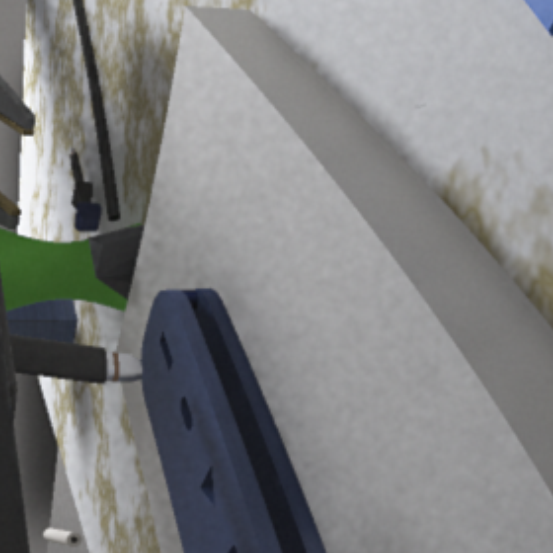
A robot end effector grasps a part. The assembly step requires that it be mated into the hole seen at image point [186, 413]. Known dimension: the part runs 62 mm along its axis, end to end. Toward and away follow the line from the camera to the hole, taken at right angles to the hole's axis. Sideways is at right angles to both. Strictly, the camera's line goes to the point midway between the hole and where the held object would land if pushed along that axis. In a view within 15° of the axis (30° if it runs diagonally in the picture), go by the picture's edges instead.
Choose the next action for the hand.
Tilt the part's rear end 9.1° toward the bottom of the picture, pivoting on its leading end. Shift the part 10 mm toward the bottom of the picture and 2 mm nearer to the camera. Then push it straight in.
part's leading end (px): (140, 369)
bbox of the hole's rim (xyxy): [180, 396, 192, 431]
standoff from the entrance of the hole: 9 mm
